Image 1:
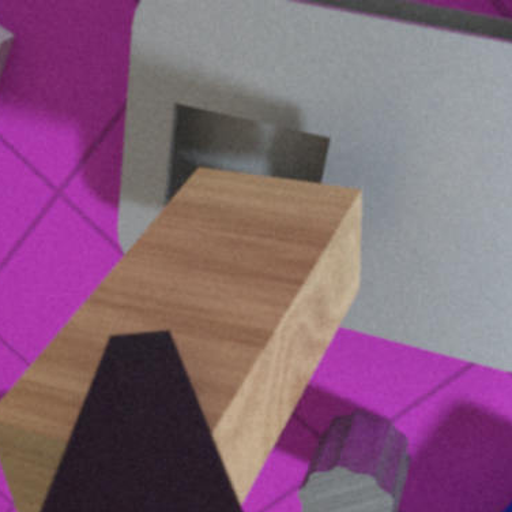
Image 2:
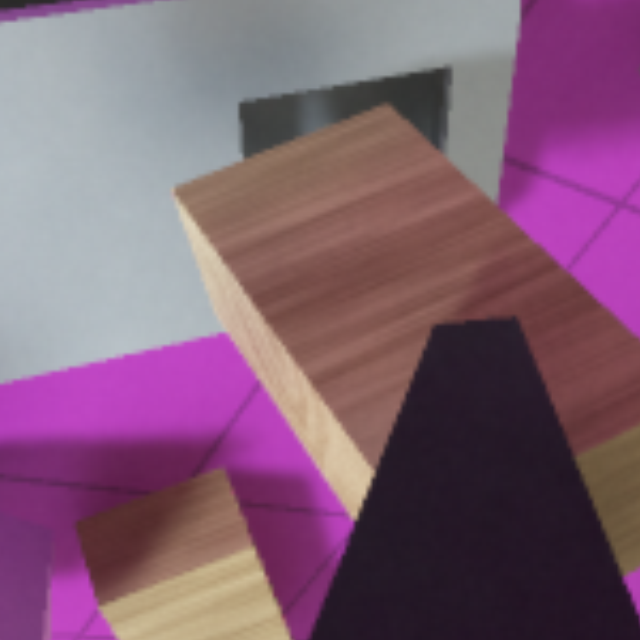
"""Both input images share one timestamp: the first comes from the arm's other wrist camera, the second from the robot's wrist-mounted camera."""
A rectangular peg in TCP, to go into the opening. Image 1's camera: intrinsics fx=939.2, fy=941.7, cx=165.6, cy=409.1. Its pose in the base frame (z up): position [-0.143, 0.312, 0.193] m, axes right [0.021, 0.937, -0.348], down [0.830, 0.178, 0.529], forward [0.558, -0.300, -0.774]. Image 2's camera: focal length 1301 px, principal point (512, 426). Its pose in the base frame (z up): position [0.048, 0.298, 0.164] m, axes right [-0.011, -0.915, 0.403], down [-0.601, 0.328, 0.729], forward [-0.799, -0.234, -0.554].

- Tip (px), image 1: (279, 228)
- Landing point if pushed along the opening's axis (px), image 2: (267, 144)

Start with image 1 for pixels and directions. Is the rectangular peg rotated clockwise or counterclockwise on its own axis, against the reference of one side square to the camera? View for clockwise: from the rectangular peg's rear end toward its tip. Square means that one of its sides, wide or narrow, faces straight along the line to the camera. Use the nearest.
Counterclockwise
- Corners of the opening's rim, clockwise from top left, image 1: (174, 102), (330, 137), (309, 241), (163, 205)
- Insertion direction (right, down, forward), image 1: [0.35, -0.53, 0.77]
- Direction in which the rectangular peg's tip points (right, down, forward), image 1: [0.44, -0.65, 0.62]

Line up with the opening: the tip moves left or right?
Left

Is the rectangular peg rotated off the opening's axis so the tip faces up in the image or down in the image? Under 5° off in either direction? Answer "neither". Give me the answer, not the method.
Up

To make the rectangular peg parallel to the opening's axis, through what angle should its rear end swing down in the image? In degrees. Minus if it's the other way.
-11
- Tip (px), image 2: (300, 211)
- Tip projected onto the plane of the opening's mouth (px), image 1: (298, 199)
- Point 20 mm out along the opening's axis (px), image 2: (396, 233)

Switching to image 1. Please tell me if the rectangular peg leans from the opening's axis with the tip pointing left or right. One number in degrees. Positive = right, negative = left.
6

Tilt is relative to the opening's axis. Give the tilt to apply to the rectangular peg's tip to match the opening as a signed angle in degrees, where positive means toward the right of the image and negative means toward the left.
-6°

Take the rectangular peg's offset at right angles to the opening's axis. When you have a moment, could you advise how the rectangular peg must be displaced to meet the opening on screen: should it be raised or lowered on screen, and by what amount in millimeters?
Raised, 3.9 mm

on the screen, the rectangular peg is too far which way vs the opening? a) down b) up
a

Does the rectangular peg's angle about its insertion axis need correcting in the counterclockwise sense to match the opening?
No.

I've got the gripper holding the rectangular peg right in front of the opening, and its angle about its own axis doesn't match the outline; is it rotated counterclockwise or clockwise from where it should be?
It's rotated 9° counterclockwise from where it should be.
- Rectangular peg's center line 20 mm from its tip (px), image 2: (362, 284)
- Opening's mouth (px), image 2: (348, 145)

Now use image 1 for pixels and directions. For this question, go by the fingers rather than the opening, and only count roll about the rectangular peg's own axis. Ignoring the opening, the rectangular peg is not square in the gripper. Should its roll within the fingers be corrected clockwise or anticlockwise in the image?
Clockwise

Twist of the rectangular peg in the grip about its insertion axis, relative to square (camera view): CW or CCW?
CCW
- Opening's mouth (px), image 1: (242, 173)

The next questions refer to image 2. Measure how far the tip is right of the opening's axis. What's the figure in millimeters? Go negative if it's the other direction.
-10.2

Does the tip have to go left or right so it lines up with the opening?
Right
